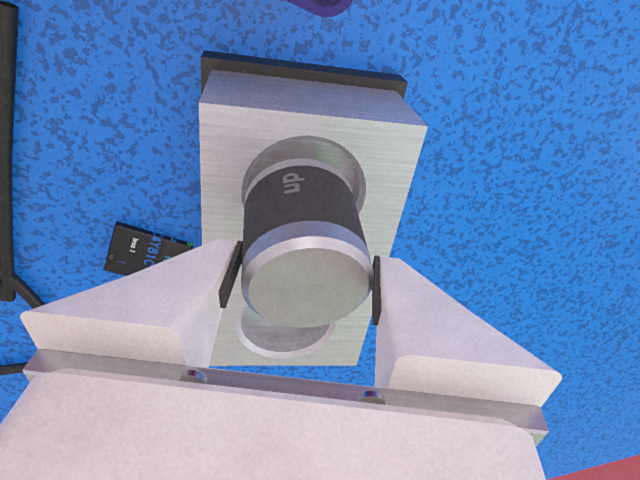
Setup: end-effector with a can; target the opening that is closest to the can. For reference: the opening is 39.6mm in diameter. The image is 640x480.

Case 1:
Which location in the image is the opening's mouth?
(304, 195)
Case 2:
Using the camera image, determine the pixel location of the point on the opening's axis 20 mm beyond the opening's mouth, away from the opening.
(310, 227)
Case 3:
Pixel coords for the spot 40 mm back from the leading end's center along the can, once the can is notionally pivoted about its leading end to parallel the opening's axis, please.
(309, 277)
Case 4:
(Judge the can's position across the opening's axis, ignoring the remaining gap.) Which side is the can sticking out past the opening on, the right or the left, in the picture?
left
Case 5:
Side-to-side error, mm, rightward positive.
-2 mm
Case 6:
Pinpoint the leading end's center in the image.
(299, 201)
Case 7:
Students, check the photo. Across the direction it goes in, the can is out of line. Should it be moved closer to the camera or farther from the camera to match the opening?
Closer
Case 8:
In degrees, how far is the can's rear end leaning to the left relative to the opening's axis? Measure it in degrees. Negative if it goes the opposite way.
1
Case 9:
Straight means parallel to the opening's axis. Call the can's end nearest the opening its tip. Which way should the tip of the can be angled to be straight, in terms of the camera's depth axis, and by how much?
Away from the camera, 7°
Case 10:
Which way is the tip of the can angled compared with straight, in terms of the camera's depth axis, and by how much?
Toward the camera, 7°
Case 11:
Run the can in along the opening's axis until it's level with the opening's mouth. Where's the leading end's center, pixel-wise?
(298, 198)
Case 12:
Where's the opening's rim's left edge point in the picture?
(248, 203)
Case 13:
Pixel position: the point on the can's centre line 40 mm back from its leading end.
(309, 289)
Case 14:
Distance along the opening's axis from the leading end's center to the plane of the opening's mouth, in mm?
2 mm
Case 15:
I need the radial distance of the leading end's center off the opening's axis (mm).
2 mm
